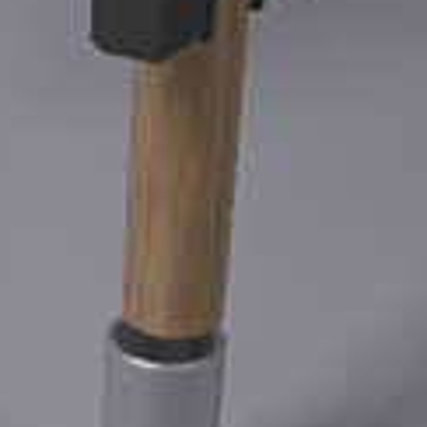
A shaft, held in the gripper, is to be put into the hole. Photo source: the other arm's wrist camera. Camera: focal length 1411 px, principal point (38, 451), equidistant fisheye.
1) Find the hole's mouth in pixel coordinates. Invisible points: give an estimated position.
(166, 334)
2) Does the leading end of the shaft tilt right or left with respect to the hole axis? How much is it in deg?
0.0°
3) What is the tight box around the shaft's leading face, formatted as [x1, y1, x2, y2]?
[121, 287, 224, 337]
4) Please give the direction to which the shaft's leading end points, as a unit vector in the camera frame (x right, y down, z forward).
[-0.01, 0.82, 0.58]
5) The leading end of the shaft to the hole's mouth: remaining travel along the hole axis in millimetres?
6.0 mm
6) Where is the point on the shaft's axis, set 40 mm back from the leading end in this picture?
(187, 78)
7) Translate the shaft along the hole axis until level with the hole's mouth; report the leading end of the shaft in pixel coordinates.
(170, 343)
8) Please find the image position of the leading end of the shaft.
(172, 311)
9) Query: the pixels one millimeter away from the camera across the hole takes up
3.0
